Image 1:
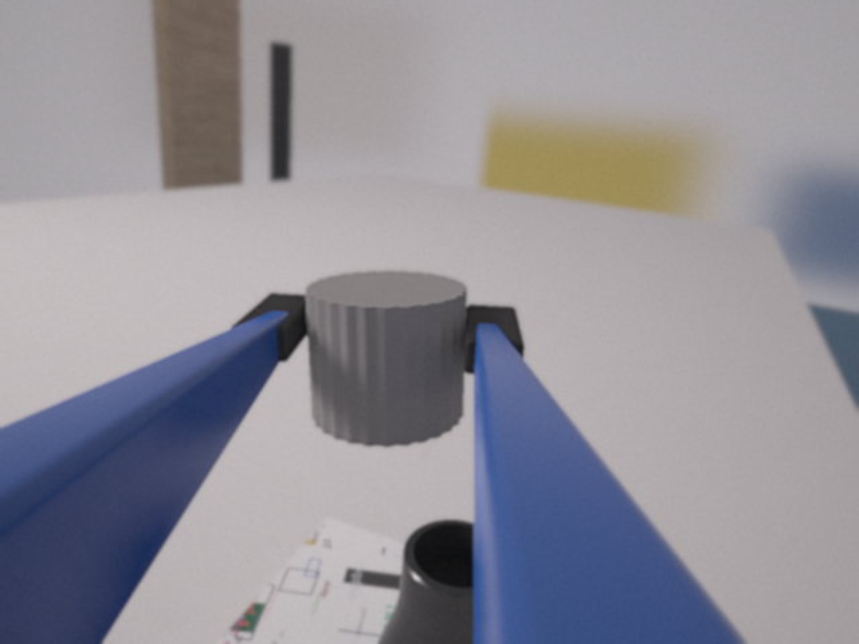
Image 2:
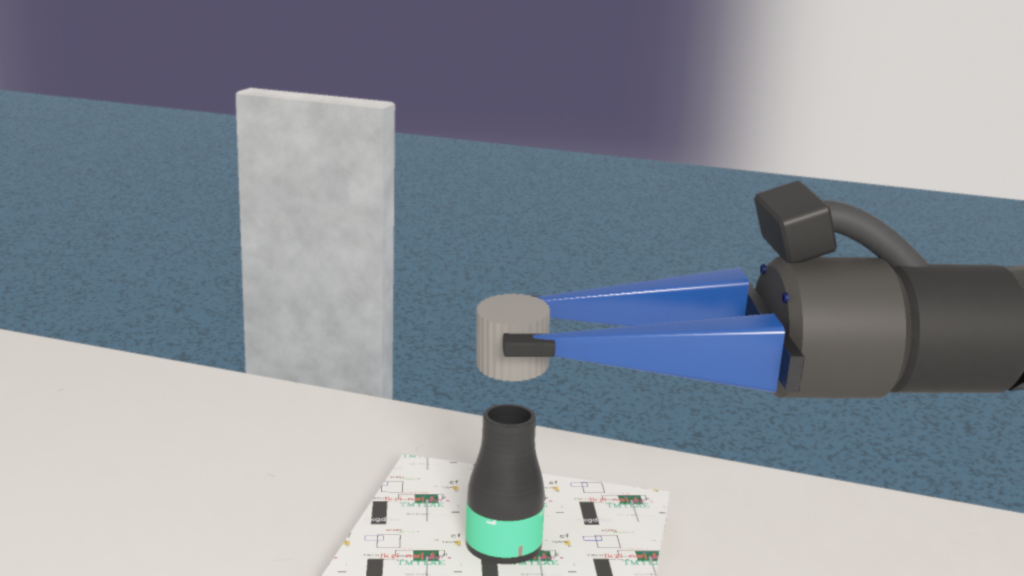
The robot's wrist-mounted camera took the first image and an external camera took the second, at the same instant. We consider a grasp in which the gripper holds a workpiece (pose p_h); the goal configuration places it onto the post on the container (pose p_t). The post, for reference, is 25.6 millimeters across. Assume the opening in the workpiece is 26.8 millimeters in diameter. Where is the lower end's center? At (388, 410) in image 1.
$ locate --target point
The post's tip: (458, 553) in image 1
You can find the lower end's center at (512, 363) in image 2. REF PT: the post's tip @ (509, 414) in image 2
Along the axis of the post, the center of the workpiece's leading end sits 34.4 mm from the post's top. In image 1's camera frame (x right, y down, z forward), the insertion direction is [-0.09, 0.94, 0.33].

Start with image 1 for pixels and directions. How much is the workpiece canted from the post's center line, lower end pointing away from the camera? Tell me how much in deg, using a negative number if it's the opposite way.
-3

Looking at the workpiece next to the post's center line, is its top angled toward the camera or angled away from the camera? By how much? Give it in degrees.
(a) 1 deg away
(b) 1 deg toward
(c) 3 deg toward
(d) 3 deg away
d

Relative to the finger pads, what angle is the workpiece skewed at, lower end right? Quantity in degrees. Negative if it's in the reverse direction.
2

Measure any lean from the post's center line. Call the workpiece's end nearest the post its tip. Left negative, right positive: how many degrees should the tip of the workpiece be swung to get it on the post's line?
-5°

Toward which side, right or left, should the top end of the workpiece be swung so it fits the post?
right

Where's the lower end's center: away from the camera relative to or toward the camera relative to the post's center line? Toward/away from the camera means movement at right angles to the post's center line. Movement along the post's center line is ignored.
Away
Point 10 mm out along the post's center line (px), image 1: (462, 518)
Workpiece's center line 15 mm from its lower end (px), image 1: (387, 344)
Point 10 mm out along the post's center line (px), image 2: (510, 395)
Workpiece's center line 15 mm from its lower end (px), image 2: (512, 334)
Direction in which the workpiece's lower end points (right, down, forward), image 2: [0.00, 0.92, 0.40]
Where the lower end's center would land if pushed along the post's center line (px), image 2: (509, 432)
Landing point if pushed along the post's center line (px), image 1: (378, 539)

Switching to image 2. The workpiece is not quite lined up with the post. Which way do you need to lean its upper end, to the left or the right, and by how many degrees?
To the right, 2°
